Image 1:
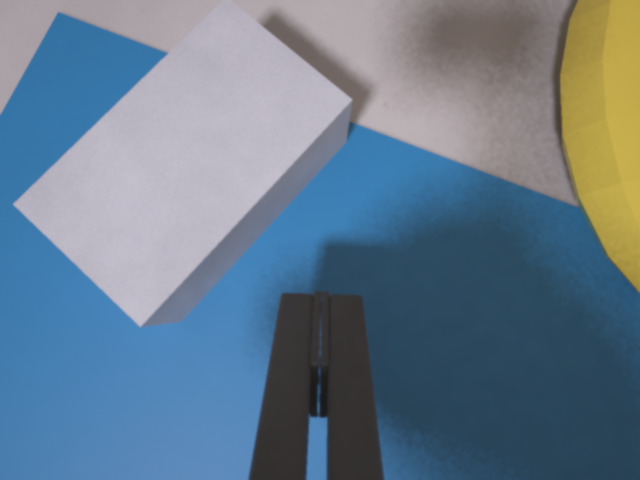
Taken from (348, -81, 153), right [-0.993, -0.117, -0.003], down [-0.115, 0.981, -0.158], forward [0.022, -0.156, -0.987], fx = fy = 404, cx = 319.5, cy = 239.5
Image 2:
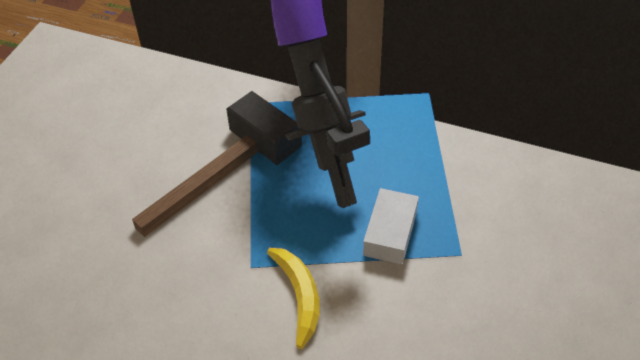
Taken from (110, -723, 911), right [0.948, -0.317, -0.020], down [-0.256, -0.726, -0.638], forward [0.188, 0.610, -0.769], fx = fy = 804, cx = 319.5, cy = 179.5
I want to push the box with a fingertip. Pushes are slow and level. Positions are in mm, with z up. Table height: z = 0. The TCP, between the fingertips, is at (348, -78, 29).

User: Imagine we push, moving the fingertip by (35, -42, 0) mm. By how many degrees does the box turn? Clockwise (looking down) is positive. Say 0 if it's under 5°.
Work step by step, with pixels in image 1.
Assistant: The push goes from (321, 316) to (229, 170).
In image 1, it goes mostly up.
The center of mass is at (202, 169). Projected to the push's height, it's at (191, 156).
The push's line passes right of the center of mass.
Pushing up, right of the center of mass, turns it counterclockwise.
Answer: -6

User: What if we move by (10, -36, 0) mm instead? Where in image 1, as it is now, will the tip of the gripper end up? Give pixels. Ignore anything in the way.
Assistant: (304, 196)

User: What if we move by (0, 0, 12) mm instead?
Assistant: (320, 317)

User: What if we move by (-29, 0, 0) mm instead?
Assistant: (414, 327)

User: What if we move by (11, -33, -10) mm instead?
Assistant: (300, 214)

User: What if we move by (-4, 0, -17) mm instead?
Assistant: (334, 316)
